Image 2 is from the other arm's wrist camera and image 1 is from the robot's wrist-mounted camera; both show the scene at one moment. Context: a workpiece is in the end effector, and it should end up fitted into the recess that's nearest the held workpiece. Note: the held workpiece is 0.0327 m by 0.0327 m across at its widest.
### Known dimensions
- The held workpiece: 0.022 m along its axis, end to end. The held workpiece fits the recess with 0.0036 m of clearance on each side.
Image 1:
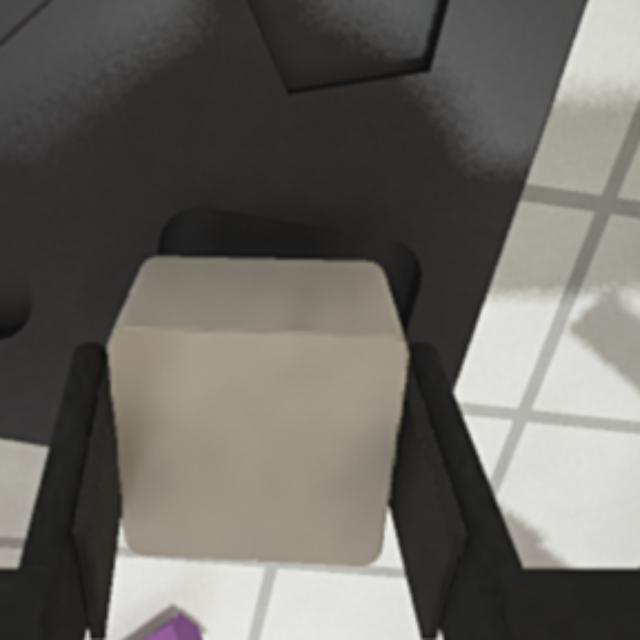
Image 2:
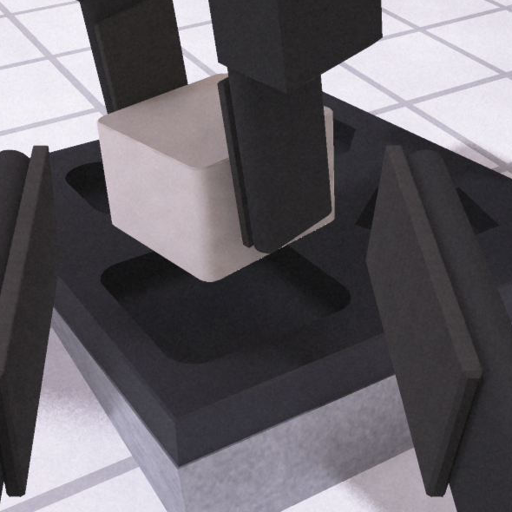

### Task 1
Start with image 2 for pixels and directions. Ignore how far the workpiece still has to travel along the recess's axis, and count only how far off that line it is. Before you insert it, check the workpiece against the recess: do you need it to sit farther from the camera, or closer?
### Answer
Closer
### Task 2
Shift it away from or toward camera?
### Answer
Toward
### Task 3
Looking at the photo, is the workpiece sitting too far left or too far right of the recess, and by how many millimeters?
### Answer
Too far right, 1 mm
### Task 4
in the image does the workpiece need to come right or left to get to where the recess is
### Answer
left
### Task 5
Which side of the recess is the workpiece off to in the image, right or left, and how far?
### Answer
Right, 1 mm
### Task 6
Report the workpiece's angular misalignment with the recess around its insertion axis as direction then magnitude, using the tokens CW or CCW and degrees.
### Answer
CCW 8.9
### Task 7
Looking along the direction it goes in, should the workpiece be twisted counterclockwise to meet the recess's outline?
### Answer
No.
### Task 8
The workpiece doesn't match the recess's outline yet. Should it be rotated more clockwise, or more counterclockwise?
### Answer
It should be rotated more clockwise.
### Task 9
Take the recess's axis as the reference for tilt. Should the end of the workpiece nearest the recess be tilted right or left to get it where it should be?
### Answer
left
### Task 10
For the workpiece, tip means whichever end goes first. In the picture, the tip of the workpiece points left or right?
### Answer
right
